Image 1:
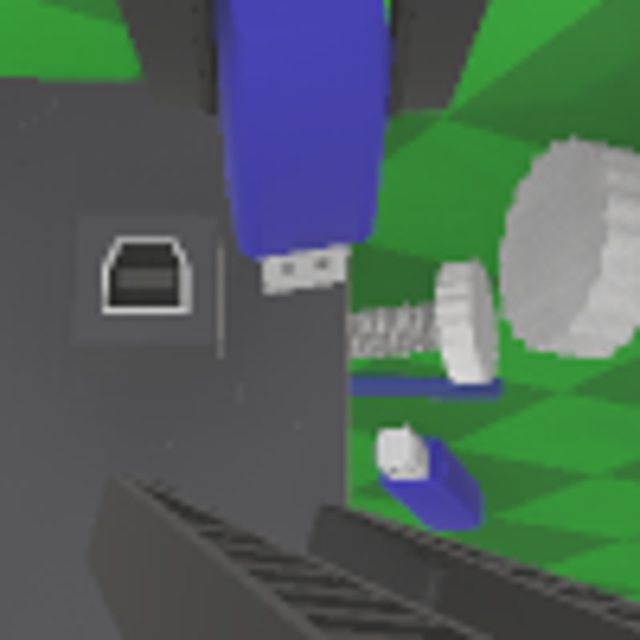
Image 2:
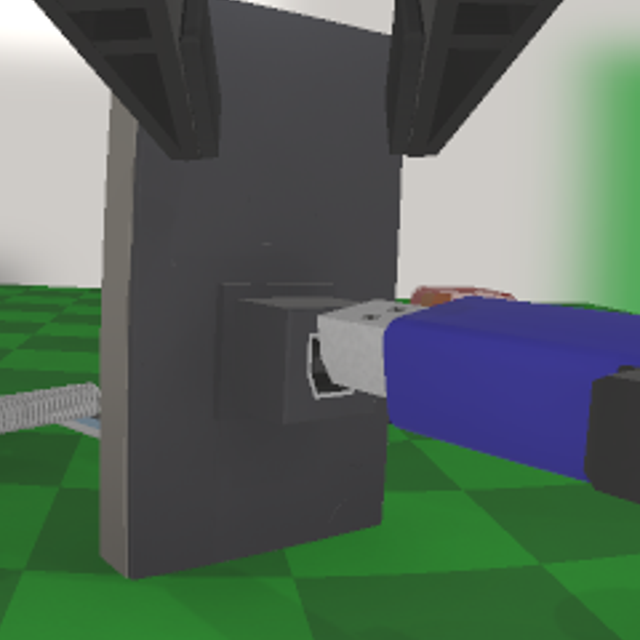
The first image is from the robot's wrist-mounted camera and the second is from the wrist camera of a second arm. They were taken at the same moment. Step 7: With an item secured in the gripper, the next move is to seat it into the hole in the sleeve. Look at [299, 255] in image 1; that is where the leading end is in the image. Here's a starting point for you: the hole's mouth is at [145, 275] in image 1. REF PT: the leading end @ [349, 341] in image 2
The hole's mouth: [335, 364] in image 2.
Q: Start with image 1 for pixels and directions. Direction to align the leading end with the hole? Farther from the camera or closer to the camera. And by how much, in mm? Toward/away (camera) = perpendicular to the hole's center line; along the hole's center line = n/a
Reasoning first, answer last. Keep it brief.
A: Image 1: leading end at [299, 255], hole at [145, 275]
Image 2: leading end at [349, 341], hole at [335, 364]
Let g be the gap along the axis, d the offset away from image 1's camera, and s the offset to the right in image 1
s ≈ 16.5 mm
In image 1 it looks -0.9 mm out along the axis: 0.4 g + 0.91 d - 0.09 s = -0.9
In image 2 it looks 0.8 mm out along the axis: 0.66 g + 0.27 d - 0.7 s = 0.8
Solving: g = 22.5 mm, d = -9.2 mm
=> Farther, 9.2 mm

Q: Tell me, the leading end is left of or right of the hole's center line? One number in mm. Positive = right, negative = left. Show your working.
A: Leading end at [299, 255], hole at [145, 275]
Gap along the axis ≈ 22.8 mm
Pushed straight in, it lands at [299, 336]
Its miss has a component of 146.6 px right
Scale that way ≈ 8.87 px/mm
Offset = 146.6 / 8.87 = 16.5 mm
=> 16.5

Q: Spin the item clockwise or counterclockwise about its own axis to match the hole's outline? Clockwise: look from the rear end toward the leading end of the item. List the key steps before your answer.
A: Across its leading end, its midline runs from [260, 261] to [338, 249]
Matched to the hole, that would run from [259, 255] to [339, 255]
So it's rolled about 10° counterclockwise
=> Clockwise
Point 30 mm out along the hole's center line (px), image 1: [121, 156]
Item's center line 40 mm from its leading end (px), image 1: [302, 55]
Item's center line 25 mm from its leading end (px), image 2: [546, 382]
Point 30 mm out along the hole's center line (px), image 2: [506, 404]
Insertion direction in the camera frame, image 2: [-0.61, -0.04, 0.79]
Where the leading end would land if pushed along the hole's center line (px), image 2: [229, 315]
